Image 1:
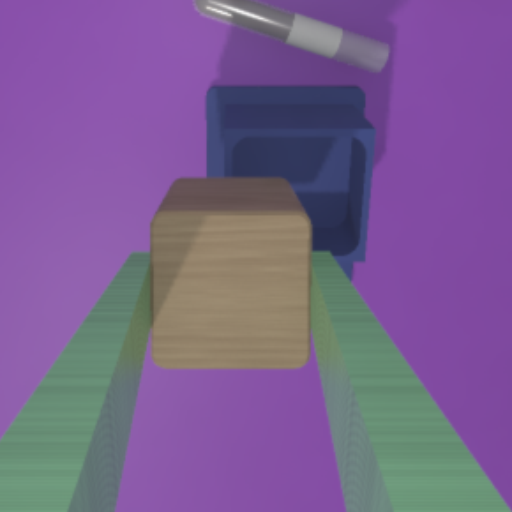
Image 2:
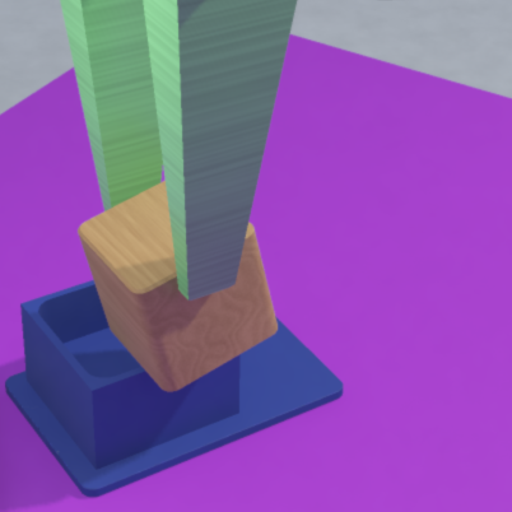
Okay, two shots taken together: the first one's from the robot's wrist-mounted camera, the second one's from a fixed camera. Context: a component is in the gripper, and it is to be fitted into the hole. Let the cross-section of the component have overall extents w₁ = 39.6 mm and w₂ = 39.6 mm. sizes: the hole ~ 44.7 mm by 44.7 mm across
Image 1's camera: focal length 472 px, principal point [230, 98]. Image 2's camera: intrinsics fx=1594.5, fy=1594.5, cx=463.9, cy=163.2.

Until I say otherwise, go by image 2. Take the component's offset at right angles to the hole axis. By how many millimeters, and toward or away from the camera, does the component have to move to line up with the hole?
15.6 mm away from the camera.
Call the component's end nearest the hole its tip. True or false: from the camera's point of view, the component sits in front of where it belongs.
True
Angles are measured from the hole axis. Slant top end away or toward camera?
away
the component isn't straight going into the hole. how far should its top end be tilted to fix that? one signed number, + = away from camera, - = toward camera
+6°
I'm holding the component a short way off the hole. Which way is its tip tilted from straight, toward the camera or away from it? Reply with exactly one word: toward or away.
away
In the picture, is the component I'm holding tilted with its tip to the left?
No
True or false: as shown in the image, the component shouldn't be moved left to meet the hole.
False
